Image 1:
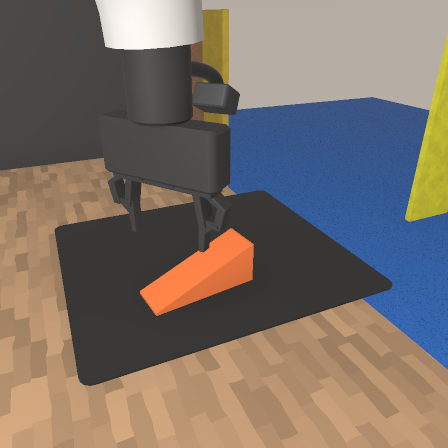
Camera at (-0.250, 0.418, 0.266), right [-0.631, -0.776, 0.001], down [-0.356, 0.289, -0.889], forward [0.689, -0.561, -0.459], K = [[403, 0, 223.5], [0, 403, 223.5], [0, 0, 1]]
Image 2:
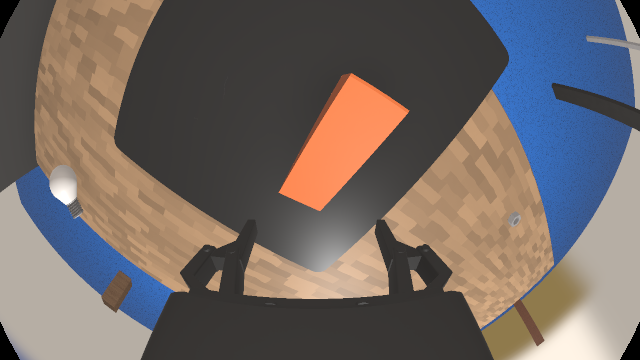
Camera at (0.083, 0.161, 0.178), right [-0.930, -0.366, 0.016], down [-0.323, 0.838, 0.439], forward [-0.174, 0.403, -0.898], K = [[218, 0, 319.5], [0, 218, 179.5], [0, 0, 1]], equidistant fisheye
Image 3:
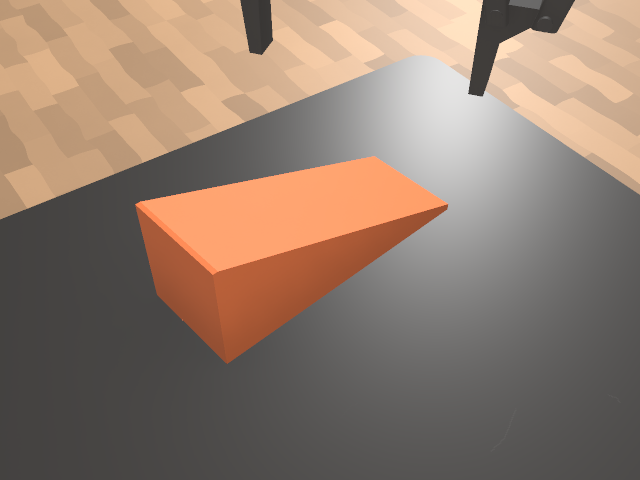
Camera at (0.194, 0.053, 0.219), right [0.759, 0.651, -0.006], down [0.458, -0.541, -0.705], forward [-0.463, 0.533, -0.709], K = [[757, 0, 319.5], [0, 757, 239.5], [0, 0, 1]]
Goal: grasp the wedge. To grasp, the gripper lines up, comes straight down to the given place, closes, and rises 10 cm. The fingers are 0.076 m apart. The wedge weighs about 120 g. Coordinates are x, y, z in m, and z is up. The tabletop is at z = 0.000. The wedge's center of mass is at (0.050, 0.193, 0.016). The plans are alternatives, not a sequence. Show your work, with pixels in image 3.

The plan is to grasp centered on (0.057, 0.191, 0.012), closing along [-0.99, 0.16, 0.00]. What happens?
Open fingertips: (228, 209) and (355, 322)
Their height above the table: 0.012 m
Way in: clear.
The fingers overlap it by 0.022 m from their tips.
Width at the pads: 0.043 m
Once gripped, the pads press on it head-on.
Weight: about 120 g
Center of mass: (275, 242), 0.001 m horizontally from the middle of where it's gripped
The pads can hold that.
Answer: It's held firmly, and lifts cleanly.

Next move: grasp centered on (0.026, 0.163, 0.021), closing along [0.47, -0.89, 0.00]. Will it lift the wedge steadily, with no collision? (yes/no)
Open fingertips: (129, 330) and (205, 183)
Their height above the table: 0.021 m
Way in: clear.
The fingers overlap it by 0.026 m from their tips.
They meet a corner or a slope.
That's too steep for friction to hold.
Answer: no

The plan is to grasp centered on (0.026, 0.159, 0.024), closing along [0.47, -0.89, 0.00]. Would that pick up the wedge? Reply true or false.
Open fingertips: (119, 328) and (197, 180)
Their height above the table: 0.024 m
Way in: clear.
The fingers overlap it by 0.023 m from their tips.
They meet a corner or a slope.
That's too steep for friction to hold.
Answer: false

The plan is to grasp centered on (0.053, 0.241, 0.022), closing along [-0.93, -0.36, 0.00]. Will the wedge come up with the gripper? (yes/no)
Open fingertips: (274, 151) and (454, 191)
Their height above the table: 0.022 m
Way in: clear.
Between the pads: nothing. They close 0.003 m short of it.
Answer: no

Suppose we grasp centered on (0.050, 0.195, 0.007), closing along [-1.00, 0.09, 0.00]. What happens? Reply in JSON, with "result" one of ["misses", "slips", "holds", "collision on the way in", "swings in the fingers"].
Open fingertips: (217, 208) and (350, 310)
Their height above the table: 0.007 m
Way in: clear.
The fingers overlap it by 0.026 m from their tips.
Width at the pads: 0.043 m
Once gripped, the pads press on it head-on.
Weight: about 120 g
Center of mass: (275, 242), 0.002 m horizontally from the middle of where it's gripped
The pads can hold that.
Answer: {"result": "holds"}

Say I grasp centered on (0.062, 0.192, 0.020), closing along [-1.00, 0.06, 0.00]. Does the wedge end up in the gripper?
Open fingertips: (228, 202) and (376, 306)
Their height above the table: 0.020 m
Way in: clear.
The fingers overlap it by 0.014 m from their tips.
Width at the pads: 0.043 m
Once gripped, the pads press on it head-on.
Weight: about 120 g
Center of mass: (275, 242), 0.001 m horizontally from the middle of where it's gripped
The pads can hold that.
Answer: Yes.
